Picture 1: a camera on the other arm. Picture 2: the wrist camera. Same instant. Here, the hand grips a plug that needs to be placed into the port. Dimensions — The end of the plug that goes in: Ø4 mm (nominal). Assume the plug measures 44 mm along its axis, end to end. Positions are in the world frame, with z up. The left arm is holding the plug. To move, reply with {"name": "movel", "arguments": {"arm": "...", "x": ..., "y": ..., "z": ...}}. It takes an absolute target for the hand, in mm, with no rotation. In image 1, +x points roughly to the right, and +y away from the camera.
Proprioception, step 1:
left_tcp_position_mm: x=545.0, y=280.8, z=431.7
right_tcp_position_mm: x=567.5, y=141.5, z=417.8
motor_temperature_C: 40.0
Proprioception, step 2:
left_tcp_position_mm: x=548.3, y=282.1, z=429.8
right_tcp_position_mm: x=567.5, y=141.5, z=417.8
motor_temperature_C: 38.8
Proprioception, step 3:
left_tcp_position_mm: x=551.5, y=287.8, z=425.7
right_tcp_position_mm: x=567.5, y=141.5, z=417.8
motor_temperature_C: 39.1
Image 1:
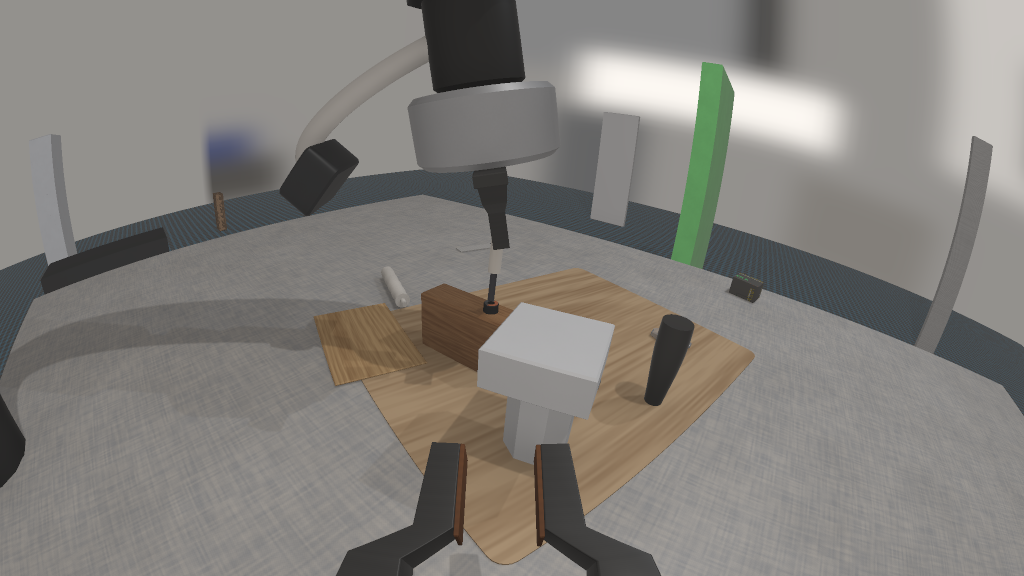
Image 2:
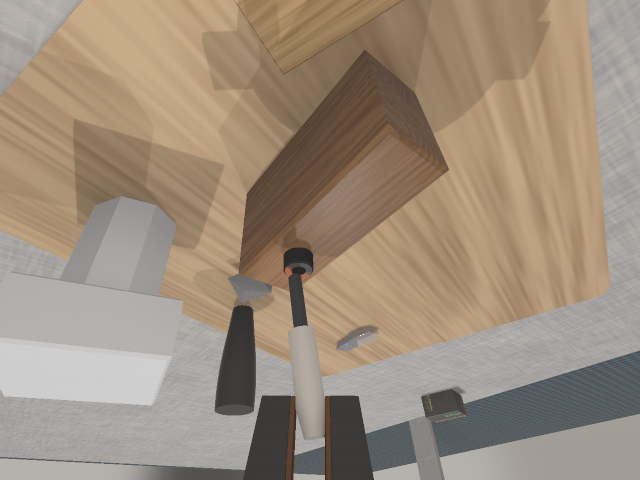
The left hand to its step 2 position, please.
{"name": "movel", "arguments": {"arm": "left", "x": 548.3, "y": 282.1, "z": 429.8}}
